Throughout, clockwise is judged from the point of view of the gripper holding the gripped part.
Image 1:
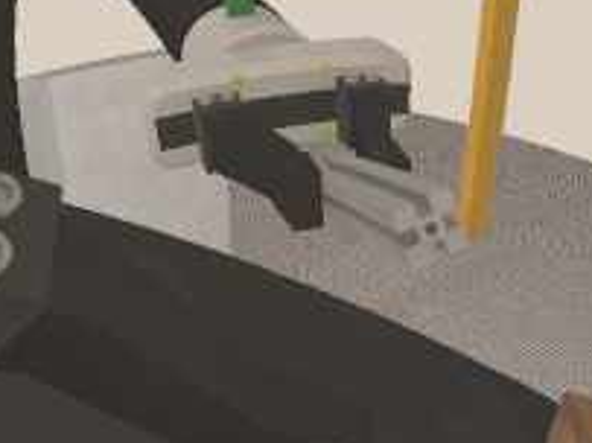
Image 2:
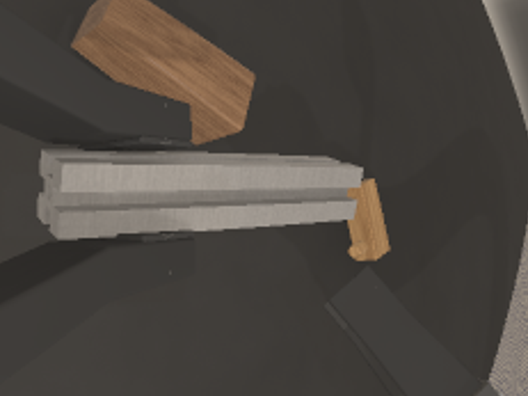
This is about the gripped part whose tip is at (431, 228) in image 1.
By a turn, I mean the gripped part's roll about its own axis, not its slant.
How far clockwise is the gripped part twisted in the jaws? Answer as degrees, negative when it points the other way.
17
